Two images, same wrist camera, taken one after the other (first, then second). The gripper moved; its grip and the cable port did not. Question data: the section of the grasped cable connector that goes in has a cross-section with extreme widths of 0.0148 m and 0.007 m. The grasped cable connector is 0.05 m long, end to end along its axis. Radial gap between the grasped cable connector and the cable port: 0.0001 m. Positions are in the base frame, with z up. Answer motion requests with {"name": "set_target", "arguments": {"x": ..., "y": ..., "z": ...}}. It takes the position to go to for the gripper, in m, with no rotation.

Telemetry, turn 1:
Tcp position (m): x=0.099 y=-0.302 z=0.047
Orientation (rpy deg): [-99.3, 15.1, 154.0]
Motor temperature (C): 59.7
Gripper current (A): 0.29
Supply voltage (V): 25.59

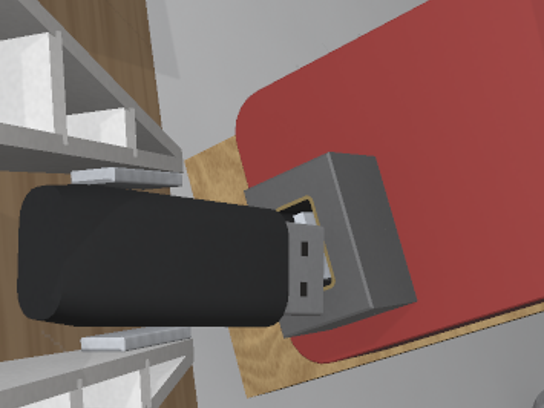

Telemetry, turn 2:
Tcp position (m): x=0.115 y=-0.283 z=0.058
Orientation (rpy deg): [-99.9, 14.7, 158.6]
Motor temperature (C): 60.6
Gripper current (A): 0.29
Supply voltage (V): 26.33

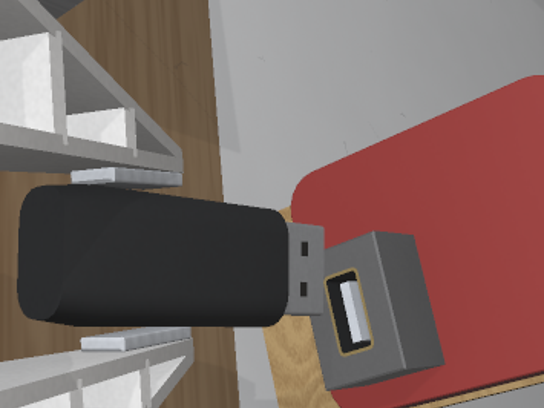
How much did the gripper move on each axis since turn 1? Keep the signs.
x=0.016 y=0.019 z=0.011
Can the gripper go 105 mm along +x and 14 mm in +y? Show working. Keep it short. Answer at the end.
Now at x=0.115 y=-0.283 z=0.058
Move by x=0.105 y=0.014 z=0.000
x: 0.115 + 0.105 = 0.220
y: -0.283 + 0.014 = -0.269
z: 0.058 + 0.000 = 0.058
Final answer: {"name": "set_target", "arguments": {"x": 0.220, "y": -0.269, "z": 0.058}}
